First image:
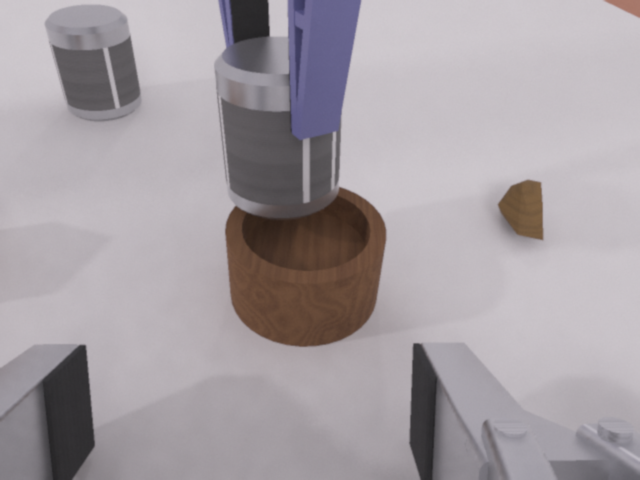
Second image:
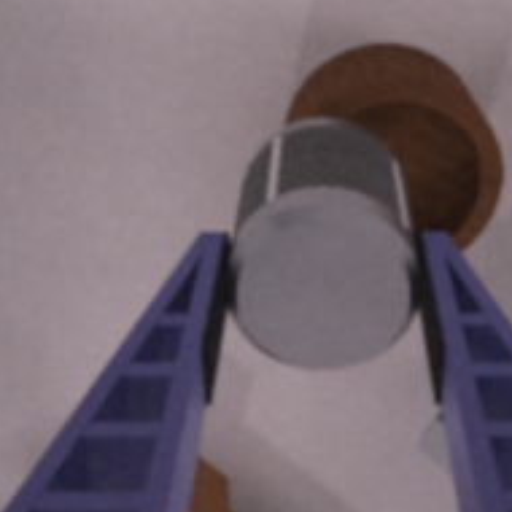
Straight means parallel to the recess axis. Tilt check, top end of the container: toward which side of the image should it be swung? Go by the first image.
Right
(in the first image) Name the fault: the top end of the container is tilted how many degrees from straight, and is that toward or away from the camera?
3.3 degrees away from the camera
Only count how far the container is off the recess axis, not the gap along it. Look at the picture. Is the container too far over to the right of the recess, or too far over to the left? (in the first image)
left
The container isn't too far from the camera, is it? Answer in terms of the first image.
Yes, it is.
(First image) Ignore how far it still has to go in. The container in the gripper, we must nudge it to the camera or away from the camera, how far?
To the camera, 12.8 mm.
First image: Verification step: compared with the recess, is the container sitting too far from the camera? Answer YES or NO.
YES
